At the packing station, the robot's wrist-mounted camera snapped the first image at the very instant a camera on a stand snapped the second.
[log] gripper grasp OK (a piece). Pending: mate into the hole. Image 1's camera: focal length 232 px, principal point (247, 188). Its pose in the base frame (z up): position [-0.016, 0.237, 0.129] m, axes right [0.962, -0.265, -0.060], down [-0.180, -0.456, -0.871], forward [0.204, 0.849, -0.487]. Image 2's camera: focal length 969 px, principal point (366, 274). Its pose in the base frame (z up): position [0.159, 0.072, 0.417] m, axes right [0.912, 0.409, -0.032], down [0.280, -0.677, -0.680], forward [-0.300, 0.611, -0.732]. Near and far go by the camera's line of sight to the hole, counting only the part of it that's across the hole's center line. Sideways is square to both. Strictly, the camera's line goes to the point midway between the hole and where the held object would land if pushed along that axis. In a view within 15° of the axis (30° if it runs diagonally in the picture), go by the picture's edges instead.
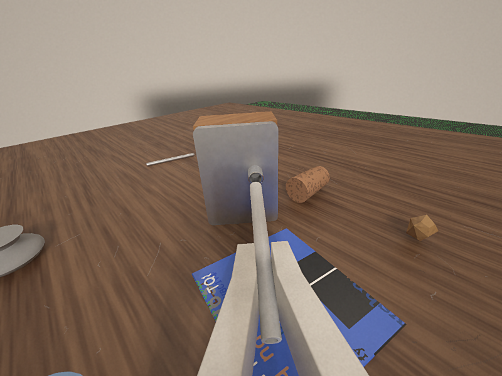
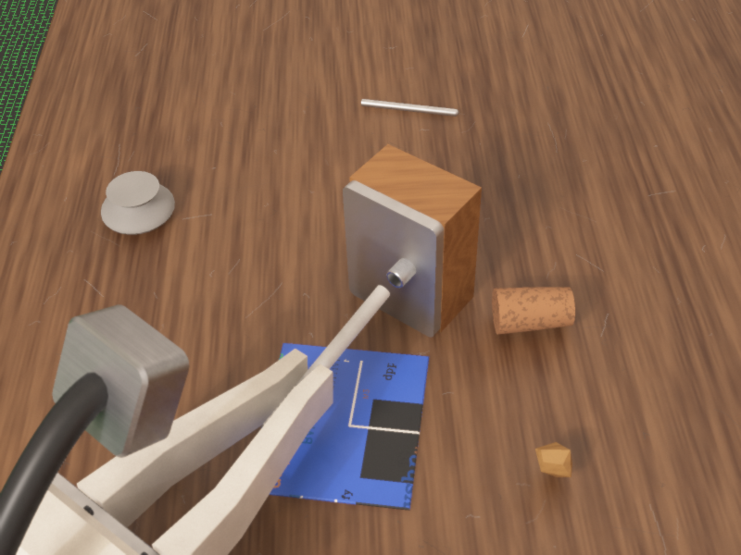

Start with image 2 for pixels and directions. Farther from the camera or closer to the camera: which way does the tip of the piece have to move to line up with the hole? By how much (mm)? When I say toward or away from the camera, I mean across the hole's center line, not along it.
2 mm closer
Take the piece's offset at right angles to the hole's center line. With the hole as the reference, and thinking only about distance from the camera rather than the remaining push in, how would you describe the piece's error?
Further from the camera than the target
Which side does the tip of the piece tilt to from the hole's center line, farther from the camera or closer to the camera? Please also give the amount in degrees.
10° closer
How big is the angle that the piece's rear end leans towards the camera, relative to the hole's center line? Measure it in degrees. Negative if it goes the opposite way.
-10
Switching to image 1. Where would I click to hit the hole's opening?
(256, 178)
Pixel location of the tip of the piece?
(255, 186)
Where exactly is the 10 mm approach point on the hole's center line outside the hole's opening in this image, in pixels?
(257, 185)
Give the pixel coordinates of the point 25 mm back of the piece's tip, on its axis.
(258, 213)
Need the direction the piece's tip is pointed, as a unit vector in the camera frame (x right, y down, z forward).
[-0.04, -0.65, 0.76]
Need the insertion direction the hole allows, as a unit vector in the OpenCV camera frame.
[-0.03, -0.49, 0.87]
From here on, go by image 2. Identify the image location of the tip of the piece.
(383, 290)
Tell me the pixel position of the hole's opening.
(394, 279)
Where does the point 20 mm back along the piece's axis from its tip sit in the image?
(360, 319)
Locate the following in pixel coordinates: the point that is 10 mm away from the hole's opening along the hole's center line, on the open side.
(382, 291)
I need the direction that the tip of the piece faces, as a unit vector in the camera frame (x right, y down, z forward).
[0.60, -0.71, 0.37]
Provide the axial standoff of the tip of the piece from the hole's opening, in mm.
8
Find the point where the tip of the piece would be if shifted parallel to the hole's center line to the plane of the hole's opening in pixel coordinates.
(393, 281)
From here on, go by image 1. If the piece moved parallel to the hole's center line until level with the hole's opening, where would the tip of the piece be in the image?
(254, 181)
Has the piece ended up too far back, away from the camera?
Yes
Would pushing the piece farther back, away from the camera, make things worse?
Yes
